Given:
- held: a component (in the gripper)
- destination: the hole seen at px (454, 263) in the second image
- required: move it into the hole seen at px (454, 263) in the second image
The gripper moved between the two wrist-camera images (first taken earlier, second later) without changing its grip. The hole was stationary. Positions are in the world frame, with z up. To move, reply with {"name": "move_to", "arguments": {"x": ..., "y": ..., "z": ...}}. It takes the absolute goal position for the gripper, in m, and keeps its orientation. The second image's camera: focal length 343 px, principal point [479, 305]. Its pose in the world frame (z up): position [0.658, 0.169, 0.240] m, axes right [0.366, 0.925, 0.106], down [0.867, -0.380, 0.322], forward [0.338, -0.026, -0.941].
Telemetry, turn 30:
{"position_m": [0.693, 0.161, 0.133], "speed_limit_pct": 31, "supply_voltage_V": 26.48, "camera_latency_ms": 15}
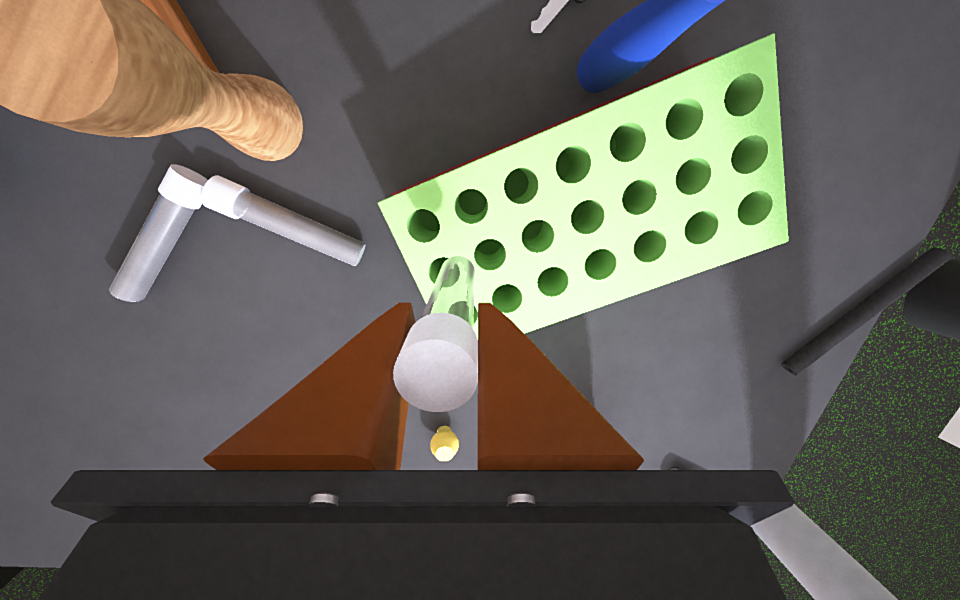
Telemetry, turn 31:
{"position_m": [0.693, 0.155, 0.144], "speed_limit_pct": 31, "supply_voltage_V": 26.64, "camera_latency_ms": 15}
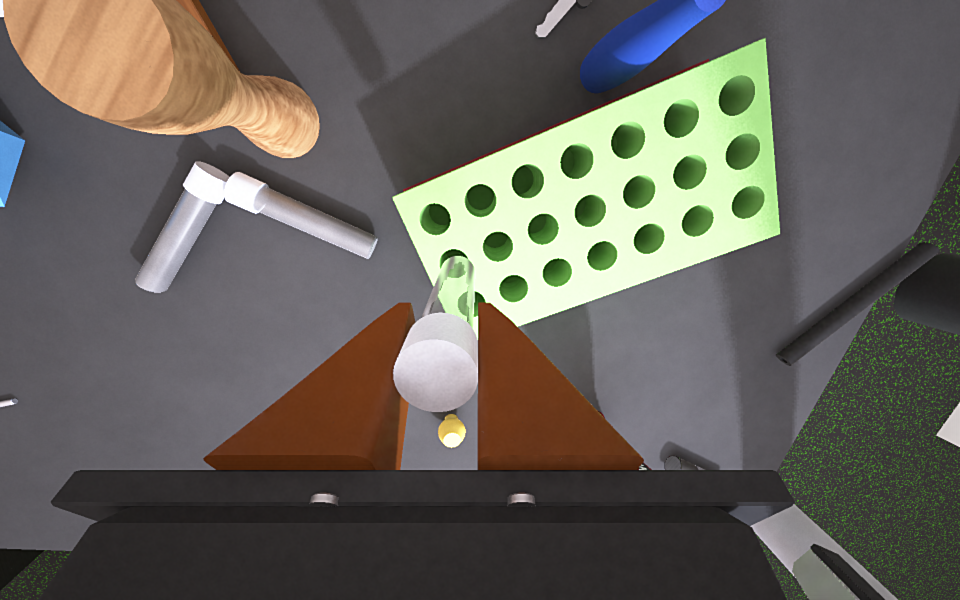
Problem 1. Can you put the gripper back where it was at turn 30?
{"name": "move_to", "arguments": {"x": 0.693, "y": 0.161, "z": 0.133}}

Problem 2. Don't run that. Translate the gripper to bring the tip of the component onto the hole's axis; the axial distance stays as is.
{"name": "move_to", "arguments": {"x": 0.697, "y": 0.149, "z": 0.143}}

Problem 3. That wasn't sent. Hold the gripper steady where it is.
{"name": "move_to", "arguments": {"x": 0.693, "y": 0.155, "z": 0.144}}

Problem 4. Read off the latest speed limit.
31%
